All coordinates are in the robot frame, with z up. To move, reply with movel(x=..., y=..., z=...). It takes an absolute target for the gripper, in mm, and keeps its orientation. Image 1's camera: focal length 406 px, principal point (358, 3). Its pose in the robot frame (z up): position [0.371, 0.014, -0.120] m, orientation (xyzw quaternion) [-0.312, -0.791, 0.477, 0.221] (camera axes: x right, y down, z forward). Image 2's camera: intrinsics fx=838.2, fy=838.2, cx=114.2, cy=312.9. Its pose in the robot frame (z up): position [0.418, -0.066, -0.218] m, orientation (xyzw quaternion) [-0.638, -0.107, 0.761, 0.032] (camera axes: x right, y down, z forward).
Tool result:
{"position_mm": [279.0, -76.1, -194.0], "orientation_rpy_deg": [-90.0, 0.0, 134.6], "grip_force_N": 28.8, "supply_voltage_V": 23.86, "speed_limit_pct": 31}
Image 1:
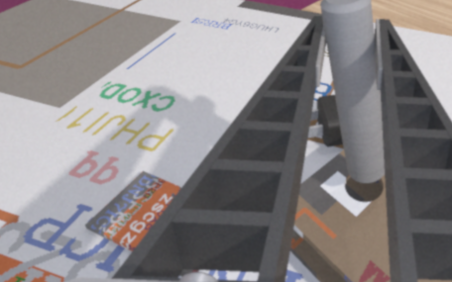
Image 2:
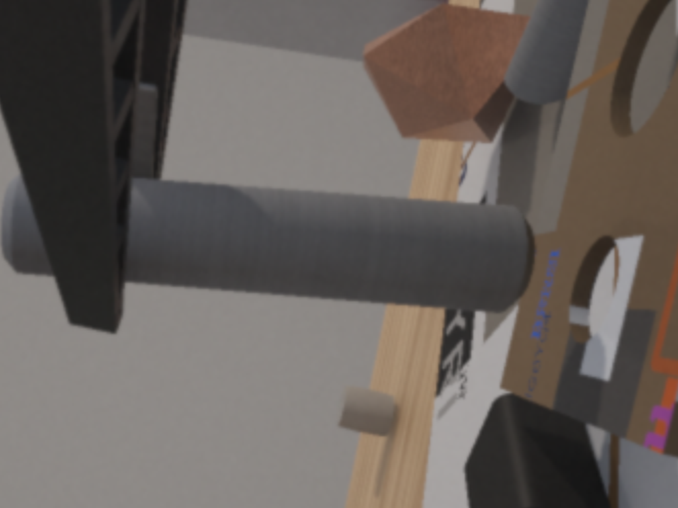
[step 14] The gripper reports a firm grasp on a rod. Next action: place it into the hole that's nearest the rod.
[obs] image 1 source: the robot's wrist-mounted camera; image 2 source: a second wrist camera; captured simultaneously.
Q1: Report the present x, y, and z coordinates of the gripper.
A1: [279.0, -76.1, -194.0]

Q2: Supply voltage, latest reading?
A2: 23.86 V

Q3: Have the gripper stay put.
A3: movel(x=279.0, y=-76.1, z=-194.0)
